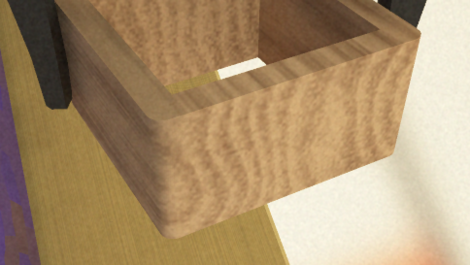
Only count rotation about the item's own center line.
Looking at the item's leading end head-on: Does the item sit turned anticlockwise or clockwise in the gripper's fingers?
clockwise
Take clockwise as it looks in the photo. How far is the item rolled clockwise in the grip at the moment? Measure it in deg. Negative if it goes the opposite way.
-28
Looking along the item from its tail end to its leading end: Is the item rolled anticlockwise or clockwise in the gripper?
anticlockwise
